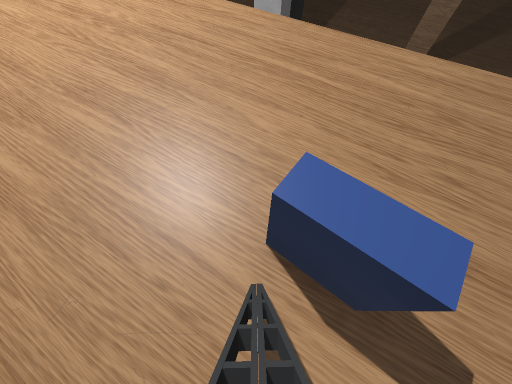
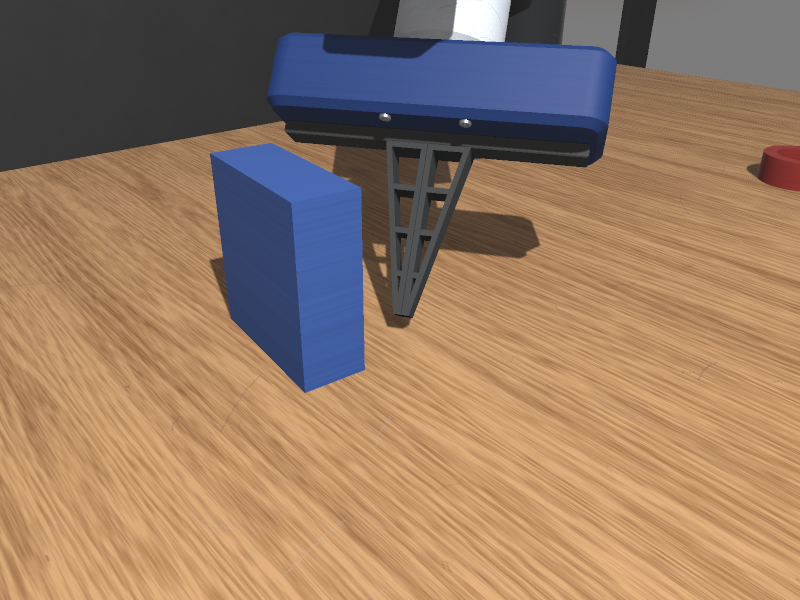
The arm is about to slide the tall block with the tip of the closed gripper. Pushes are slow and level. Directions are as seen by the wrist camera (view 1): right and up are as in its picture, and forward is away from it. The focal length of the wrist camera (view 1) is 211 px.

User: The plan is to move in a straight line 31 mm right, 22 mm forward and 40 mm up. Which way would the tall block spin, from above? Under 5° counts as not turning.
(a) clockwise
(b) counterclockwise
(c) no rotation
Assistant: a

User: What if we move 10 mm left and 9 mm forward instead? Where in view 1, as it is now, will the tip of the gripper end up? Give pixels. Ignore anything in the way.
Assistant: [241, 284]

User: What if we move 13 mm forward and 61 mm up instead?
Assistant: [256, 190]

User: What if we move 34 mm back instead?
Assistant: [257, 326]

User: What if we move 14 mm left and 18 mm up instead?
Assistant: [234, 260]

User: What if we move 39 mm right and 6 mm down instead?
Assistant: [321, 300]

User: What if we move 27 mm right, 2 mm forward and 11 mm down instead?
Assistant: [300, 307]
